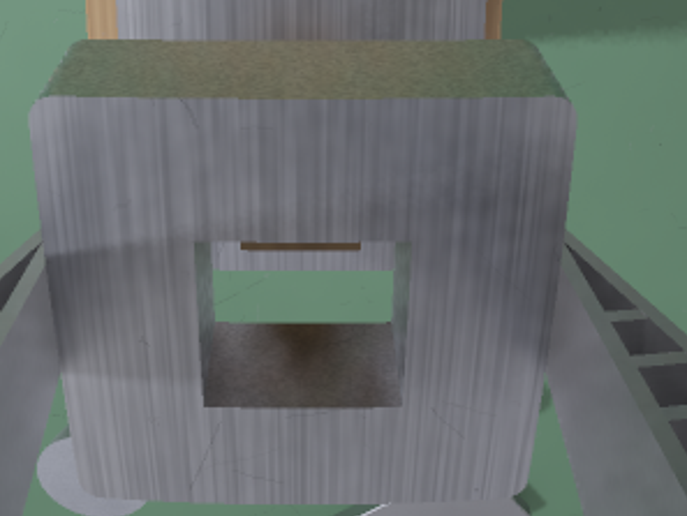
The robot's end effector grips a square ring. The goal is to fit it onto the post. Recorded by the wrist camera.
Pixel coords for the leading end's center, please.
[303, 249]

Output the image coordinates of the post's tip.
[300, 199]

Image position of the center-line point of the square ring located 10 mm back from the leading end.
[303, 295]

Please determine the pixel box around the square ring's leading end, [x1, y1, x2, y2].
[64, 37, 542, 411]

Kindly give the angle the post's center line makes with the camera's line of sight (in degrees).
28

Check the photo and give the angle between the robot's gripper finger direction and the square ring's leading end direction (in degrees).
0

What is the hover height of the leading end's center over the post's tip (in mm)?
8

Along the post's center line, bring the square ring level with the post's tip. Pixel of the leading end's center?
[303, 216]

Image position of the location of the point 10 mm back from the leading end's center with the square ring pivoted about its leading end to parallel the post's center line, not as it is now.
[303, 295]

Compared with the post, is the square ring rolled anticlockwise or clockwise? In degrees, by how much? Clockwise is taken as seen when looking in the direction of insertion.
0 deg

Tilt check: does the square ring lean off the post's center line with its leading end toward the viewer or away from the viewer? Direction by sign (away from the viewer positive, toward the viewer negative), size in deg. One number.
0

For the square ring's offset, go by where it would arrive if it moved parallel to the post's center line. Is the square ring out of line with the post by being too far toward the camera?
No
